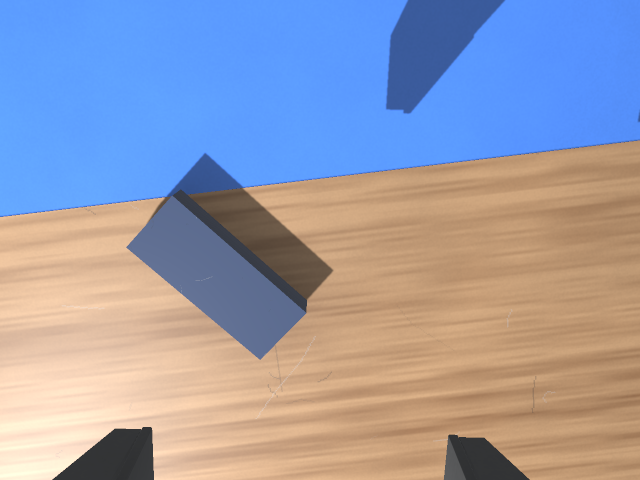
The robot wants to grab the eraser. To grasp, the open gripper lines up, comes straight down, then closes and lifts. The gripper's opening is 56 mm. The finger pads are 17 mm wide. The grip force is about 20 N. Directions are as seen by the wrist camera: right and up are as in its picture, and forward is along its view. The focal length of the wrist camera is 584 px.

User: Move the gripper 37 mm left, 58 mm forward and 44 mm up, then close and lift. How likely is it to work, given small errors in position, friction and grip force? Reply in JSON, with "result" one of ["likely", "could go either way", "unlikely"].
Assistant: {"result": "likely"}

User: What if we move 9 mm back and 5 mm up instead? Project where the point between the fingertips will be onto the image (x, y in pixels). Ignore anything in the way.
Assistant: (298, 459)

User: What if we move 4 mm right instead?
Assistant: (322, 468)
